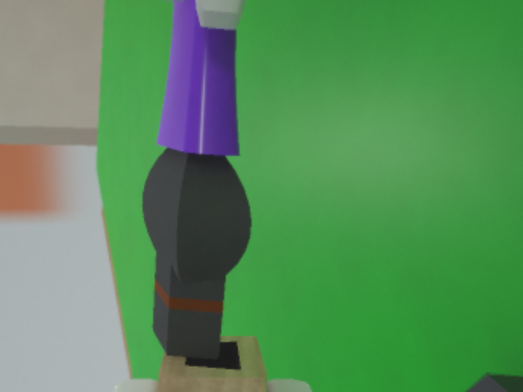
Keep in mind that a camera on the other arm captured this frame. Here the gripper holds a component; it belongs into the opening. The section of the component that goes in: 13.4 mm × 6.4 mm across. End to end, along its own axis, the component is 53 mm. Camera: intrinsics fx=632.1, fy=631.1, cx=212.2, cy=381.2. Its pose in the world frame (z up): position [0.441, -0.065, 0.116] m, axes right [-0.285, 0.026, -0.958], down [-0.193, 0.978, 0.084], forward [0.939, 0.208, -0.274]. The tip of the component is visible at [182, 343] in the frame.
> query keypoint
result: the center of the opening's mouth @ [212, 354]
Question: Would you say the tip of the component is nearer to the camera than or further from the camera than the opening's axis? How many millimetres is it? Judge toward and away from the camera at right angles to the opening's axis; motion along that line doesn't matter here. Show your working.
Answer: Tip at [182, 343], opening at [212, 354]
Gap along the axis ≈ 1.1 mm
Pushed straight in, it lands at [182, 351]
Its miss has a component of 3.6 px further from the camera
Scale that way ≈ 2.0 px/mm
Offset = 3.6 / 2.0 = 1.8 mm
Final answer: further, 1.8 mm
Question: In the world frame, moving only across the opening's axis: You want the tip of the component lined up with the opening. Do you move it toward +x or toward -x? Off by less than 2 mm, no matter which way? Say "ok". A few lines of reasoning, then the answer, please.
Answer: Move to the right ≈ 4.0 mm, along [-0.26, 0.02, -0.97]
Move further from the camera ≈ -1.8 mm, along [0.96, -0.11, -0.26]
x: 4.0 × -0.26 + -1.8 × 0.96 = -2.8 mm
Final answer: -x
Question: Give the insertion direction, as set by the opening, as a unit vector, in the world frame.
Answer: [0.11, 0.99, -0.01]
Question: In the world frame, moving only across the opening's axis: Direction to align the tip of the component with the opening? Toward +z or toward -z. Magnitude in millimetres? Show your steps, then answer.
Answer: Move to the right ≈ 4.0 mm, along [-0.26, 0.02, -0.97]
Move further from the camera ≈ -1.8 mm, along [0.96, -0.11, -0.26]
z: 4.0 × -0.97 + -1.8 × -0.26 = -3.4 mm
Final answer: -z, 3.4 mm
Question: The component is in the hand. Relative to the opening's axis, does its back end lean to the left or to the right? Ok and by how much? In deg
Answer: right, 4°
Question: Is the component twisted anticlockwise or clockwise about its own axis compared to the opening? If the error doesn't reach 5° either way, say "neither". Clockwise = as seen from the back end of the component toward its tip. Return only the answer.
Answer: anticlockwise
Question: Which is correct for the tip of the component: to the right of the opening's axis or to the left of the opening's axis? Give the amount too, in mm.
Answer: left, 4.0 mm
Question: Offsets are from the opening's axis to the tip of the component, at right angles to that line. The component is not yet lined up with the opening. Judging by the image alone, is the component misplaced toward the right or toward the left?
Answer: Toward the left
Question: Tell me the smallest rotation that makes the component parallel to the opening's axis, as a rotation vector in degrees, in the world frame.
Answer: [-3, 0, 5]
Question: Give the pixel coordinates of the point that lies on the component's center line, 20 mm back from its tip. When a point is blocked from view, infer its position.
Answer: [192, 189]
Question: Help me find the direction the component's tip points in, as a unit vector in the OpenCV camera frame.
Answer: [-0.08, 0.92, 0.38]
